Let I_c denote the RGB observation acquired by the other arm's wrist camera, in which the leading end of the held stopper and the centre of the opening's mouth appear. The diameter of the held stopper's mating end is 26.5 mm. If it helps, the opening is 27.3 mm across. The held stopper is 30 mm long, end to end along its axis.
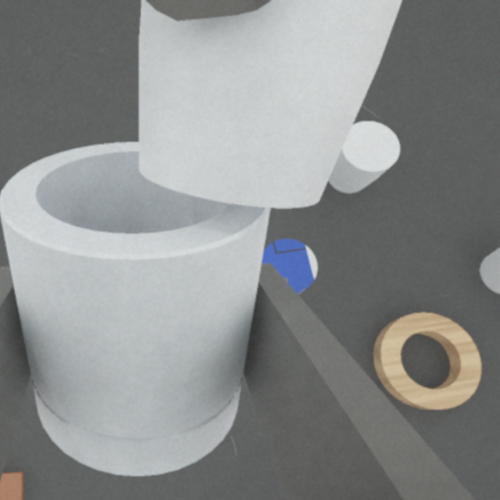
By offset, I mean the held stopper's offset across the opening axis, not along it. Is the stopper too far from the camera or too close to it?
Too close to the camera, by 3.6 mm.
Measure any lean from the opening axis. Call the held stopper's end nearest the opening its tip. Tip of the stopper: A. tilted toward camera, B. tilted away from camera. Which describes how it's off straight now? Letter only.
A
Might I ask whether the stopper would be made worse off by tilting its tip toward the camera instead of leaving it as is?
Yes
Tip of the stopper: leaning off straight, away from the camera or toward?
Toward
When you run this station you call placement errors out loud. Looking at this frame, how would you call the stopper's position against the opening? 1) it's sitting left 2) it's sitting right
2
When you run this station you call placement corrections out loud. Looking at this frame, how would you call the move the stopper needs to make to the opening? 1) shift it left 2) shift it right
1
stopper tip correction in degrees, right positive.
7
